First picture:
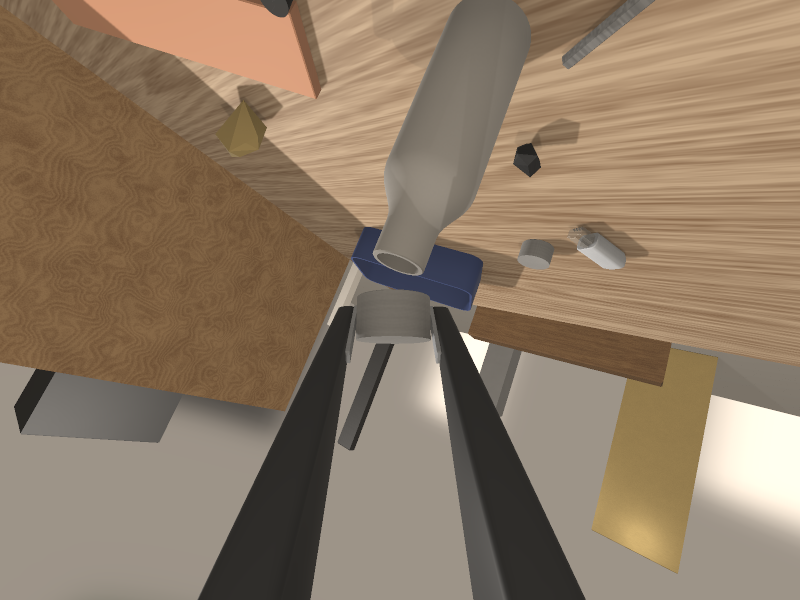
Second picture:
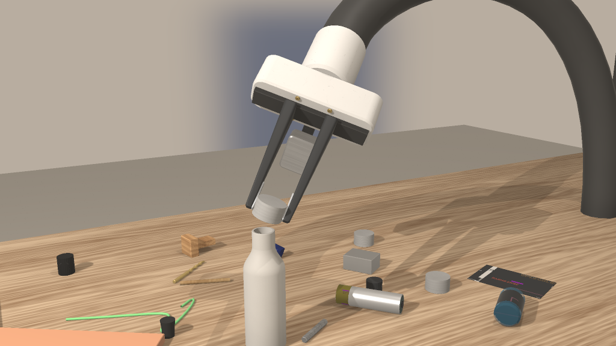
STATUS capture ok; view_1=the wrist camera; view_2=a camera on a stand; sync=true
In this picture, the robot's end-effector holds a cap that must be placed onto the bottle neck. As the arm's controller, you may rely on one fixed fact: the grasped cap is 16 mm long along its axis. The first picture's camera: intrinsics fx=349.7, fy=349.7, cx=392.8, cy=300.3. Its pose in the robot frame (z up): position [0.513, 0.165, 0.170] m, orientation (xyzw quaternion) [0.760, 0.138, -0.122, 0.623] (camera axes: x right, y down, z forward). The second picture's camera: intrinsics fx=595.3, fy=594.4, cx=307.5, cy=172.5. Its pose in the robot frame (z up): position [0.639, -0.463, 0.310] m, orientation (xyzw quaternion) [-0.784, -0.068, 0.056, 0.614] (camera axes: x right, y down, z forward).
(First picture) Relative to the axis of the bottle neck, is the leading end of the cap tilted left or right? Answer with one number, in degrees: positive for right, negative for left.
-21
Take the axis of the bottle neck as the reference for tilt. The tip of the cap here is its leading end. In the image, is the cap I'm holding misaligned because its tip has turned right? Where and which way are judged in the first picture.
No
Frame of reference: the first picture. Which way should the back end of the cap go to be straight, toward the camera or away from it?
Away from the camera, by 2°.
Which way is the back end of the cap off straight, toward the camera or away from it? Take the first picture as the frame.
Toward the camera, by 2°.
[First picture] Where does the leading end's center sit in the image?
[393, 298]
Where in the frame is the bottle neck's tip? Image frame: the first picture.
[397, 263]
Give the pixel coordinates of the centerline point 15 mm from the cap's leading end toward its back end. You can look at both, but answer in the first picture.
[393, 337]
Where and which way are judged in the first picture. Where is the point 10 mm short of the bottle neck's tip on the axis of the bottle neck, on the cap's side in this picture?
[388, 287]
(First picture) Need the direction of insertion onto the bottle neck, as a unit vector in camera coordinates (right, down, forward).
[0.36, -0.91, 0.19]
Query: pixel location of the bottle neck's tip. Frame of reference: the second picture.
[263, 230]
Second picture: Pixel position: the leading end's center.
[266, 216]
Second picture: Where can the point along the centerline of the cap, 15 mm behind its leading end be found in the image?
[272, 202]
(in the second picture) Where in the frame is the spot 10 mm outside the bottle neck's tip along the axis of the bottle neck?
[263, 219]
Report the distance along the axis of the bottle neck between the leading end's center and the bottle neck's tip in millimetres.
13.1 mm
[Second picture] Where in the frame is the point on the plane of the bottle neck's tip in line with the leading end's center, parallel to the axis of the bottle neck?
[266, 230]
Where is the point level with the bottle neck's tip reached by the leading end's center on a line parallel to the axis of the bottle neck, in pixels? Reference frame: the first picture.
[405, 267]
